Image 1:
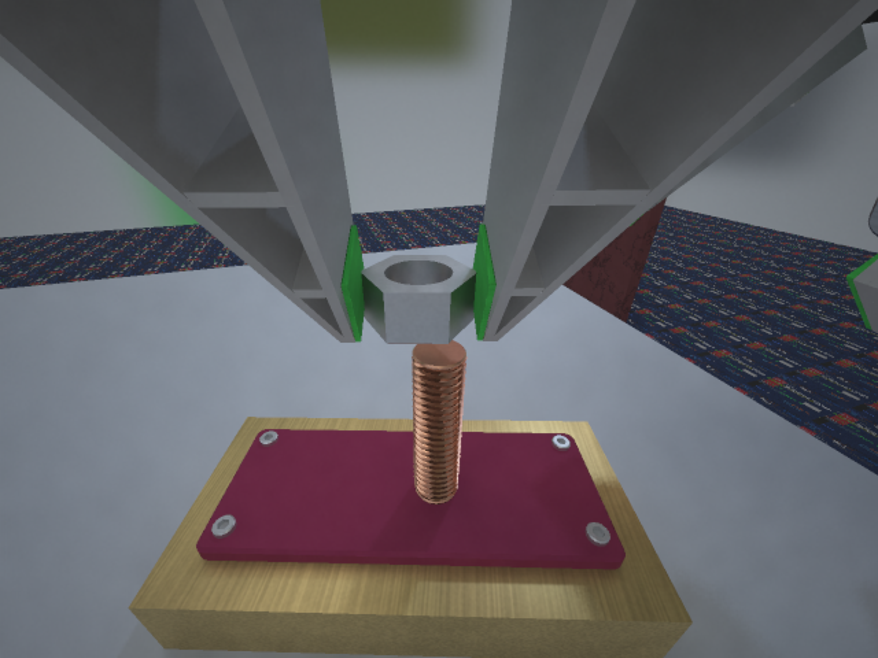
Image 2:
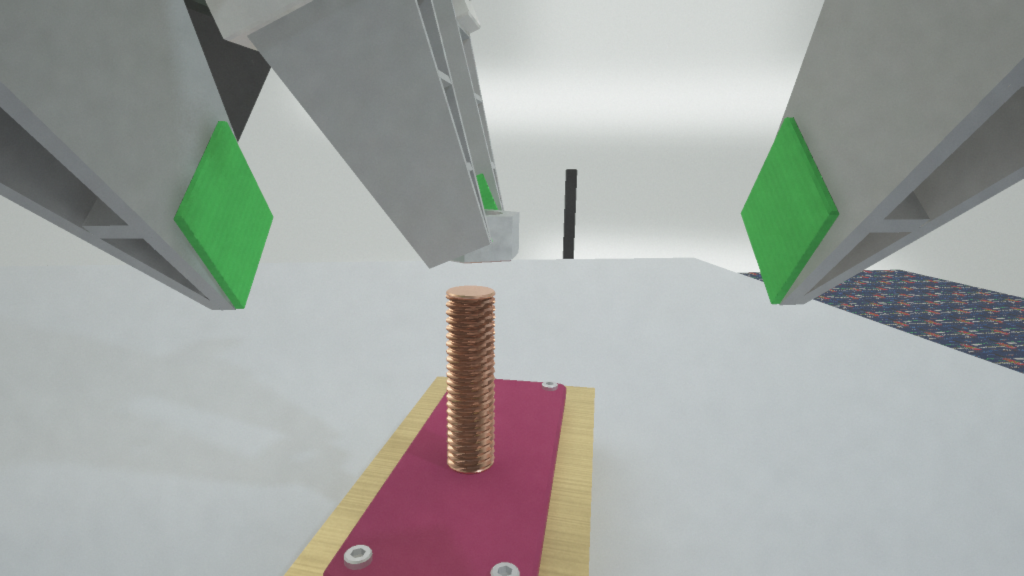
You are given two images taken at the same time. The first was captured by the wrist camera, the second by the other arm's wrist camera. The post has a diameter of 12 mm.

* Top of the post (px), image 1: (439, 351)
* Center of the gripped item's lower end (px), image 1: (419, 319)
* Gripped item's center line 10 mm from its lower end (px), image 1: (418, 272)
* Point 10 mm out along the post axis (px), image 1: (440, 308)
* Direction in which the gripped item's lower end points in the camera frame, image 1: [0.00, 0.86, 0.50]
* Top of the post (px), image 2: (470, 290)
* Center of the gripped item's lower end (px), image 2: (475, 255)
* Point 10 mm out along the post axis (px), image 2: (470, 248)
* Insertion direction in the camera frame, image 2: [-0.02, 0.98, 0.22]
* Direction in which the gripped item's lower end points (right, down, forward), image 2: [-0.02, 0.98, 0.22]
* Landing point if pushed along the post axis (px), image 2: (475, 286)
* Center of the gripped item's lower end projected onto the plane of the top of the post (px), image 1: (419, 350)

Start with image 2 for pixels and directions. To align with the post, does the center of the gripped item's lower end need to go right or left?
Left
